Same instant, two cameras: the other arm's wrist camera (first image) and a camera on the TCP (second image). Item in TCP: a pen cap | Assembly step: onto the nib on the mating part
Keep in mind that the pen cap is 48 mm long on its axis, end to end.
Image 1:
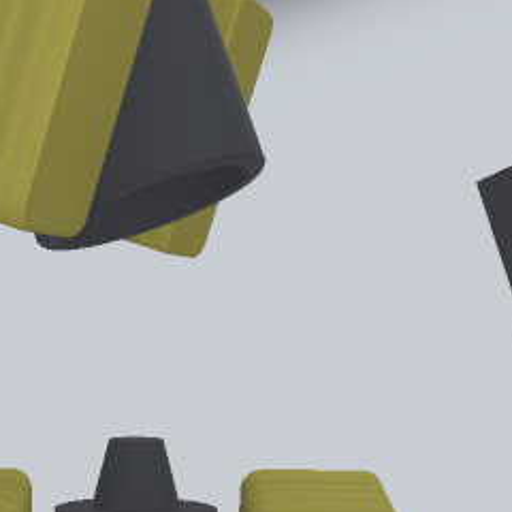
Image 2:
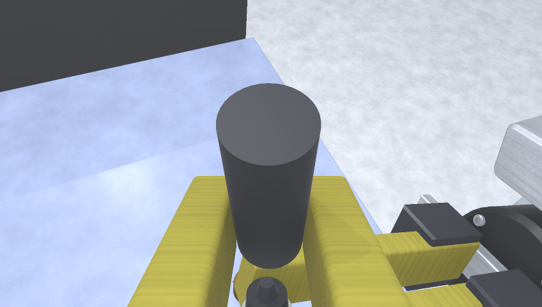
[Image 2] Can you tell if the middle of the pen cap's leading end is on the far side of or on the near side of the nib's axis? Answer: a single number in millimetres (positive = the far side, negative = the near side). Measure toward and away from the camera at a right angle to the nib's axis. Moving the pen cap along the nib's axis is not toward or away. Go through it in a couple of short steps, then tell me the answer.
Image 2: leading end at (269, 237), nib at (266, 282)
Image 1: leading end at (152, 207), nib at (136, 438)
Let g be the gap along the axis, d the offset away from image 2's camera, and s the offset to the right in image 2
s ≈ 0.9 mm
In image 2 it looks 11.5 mm out along the axis: 0.61 g + 0.79 d = 11.5
In image 1 it looks 16.7 mm out along the axis: 1.0 g - 0.03 d - 0.08 s = 16.7
Solving: g = 16.8 mm, d = 1.6 mm
Answer: +1.6

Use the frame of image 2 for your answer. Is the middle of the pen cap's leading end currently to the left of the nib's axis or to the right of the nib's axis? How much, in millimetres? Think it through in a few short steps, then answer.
Leading end at (269, 237), nib at (266, 282)
Gap along the axis ≈ 16.9 mm
Pushed straight on, it lands at (269, 278)
Its miss has a component of 3.0 px right
Scale that way ≈ 3.47 px/mm
Offset = 3.0 / 3.47 = 0.9 mm
Answer: right, 0.9 mm

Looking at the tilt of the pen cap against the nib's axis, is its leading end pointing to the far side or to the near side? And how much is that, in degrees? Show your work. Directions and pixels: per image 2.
If it were straight, the pen cap would be seen about 44° from end-on
It's seen about 23° from end-on
Its rear end leans 44 - 23 = 21° to the near side, so its leading end points to the far side
Answer: far side, 21°
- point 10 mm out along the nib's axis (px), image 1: (137, 303)
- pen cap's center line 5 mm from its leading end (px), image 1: (130, 142)
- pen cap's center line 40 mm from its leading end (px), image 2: (268, 150)
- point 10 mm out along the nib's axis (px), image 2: (266, 258)
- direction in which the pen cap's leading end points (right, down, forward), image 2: [0.00, 0.56, 0.83]
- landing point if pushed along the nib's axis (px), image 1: (151, 440)

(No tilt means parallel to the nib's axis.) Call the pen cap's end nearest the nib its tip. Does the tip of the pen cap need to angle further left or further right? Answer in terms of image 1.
Further left
